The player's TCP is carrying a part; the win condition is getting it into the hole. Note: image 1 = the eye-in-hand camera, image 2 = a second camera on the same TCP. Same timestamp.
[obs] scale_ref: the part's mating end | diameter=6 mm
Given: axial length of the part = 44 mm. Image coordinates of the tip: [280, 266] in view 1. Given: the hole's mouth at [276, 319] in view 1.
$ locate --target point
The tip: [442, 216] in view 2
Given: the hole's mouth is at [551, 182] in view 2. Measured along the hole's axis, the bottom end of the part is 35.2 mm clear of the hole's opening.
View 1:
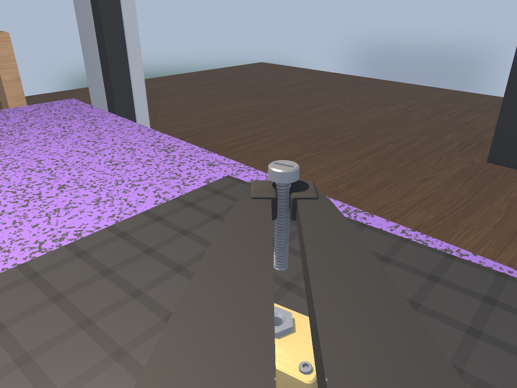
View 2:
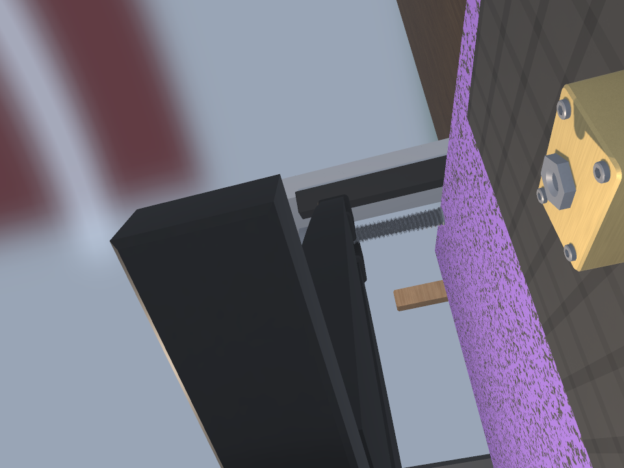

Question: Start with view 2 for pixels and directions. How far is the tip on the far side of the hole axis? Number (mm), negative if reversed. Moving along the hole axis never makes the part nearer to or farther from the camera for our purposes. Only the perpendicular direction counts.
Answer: -7.7
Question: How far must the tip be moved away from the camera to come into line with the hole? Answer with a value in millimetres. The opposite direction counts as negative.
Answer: 7.7
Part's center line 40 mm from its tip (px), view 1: [283, 175]
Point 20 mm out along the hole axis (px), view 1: [276, 284]
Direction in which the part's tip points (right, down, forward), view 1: [0.00, 0.91, 0.42]
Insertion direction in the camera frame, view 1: [0.00, 0.90, 0.44]
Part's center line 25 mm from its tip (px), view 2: [361, 233]
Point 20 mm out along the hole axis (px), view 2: [486, 197]
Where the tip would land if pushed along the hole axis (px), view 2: [563, 188]
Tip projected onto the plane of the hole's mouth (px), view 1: [278, 332]
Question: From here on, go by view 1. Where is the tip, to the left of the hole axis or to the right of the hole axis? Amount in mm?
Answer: Right, 1.4 mm
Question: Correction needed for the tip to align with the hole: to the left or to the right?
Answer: Left
